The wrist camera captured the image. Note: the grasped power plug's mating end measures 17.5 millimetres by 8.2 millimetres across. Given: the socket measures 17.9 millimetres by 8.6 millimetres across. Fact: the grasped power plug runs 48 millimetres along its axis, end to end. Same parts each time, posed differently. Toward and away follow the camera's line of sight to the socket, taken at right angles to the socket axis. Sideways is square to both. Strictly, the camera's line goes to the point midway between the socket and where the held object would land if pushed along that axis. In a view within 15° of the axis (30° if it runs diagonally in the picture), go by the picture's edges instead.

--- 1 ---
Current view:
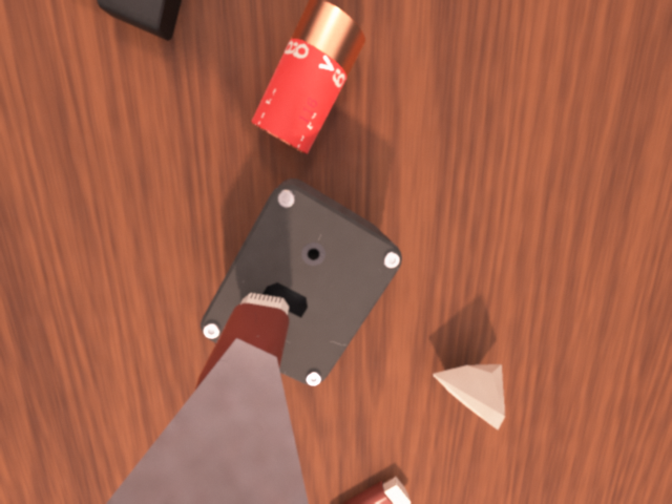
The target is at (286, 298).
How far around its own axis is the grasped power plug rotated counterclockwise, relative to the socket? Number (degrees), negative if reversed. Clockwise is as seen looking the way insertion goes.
20.5
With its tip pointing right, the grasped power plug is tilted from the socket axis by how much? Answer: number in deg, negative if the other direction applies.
2.7
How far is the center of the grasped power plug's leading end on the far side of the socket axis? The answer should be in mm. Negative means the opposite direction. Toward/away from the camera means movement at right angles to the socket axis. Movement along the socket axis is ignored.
3.3
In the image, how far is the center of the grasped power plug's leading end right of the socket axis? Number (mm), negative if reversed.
-7.2

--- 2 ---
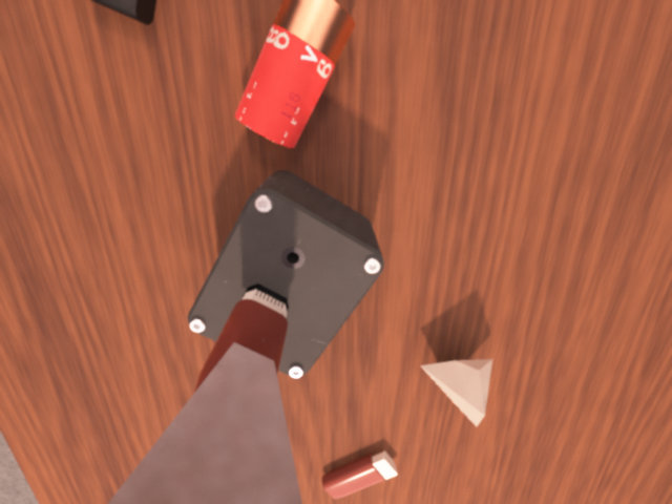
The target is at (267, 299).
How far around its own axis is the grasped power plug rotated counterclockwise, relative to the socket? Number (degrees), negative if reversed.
0.0
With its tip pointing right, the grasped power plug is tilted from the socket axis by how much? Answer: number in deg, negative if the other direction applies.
0.0
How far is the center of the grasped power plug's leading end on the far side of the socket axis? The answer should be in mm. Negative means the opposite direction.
0.0
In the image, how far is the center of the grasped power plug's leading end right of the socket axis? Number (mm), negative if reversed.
0.0

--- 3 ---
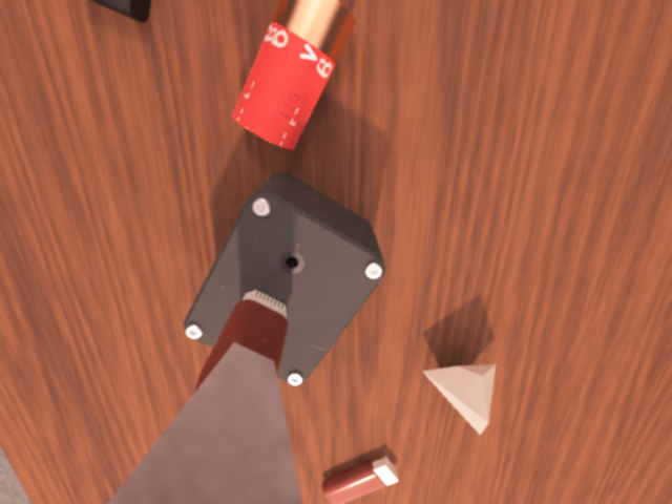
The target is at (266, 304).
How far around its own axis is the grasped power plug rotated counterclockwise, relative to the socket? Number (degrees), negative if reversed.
0.0
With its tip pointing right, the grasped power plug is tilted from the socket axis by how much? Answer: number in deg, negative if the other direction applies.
0.1
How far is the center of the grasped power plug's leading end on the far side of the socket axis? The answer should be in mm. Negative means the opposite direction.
0.0
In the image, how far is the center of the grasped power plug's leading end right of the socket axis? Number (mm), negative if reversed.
0.0

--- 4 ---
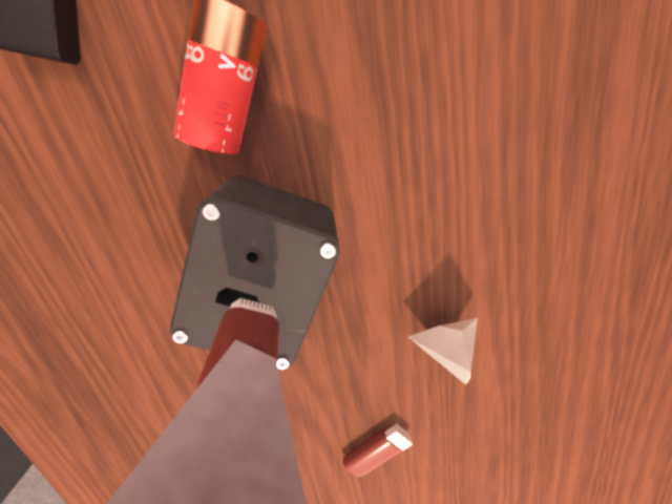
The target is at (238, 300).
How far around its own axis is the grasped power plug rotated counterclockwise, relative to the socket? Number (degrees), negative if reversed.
0.7
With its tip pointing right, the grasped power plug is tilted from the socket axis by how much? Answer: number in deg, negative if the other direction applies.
-2.1
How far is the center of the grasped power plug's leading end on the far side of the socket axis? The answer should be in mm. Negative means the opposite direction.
-4.2
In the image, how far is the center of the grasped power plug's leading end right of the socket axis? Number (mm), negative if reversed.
6.9

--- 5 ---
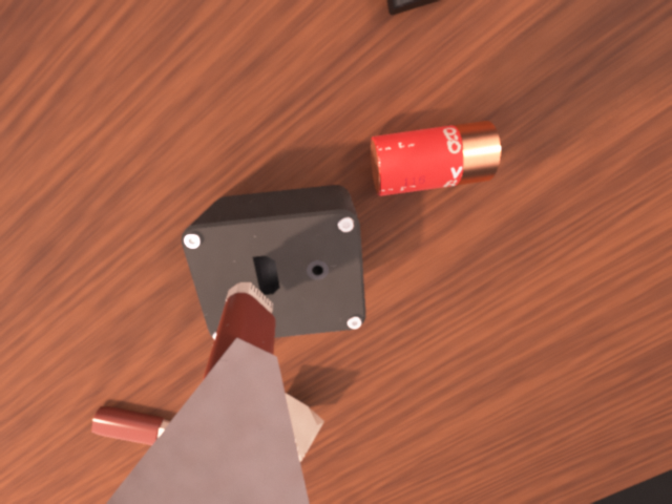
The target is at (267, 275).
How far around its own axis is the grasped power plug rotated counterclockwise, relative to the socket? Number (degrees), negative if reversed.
30.6
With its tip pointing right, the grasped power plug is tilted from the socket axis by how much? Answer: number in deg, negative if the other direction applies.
-4.9
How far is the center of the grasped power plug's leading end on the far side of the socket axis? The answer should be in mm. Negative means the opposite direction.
4.5
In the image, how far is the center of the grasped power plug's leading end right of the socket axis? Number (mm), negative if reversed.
-2.2

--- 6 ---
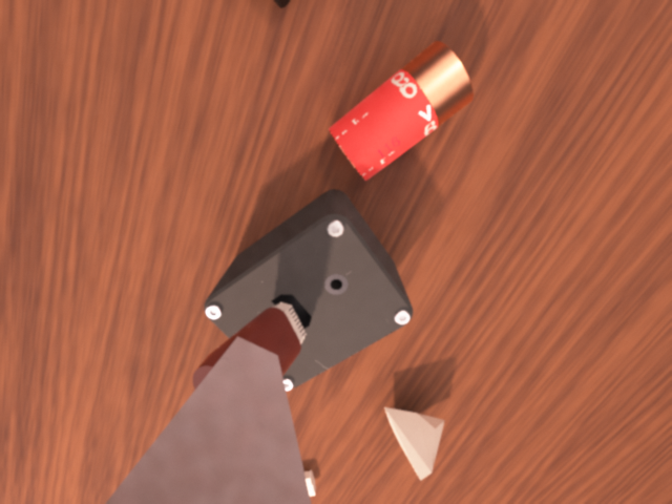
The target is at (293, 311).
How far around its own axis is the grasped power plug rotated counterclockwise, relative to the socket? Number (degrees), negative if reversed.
-6.4
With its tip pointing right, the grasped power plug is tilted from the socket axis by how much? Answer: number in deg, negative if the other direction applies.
16.4
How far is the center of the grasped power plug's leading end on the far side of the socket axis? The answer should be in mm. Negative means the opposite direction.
2.1
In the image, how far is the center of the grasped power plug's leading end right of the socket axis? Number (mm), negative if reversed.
-0.5
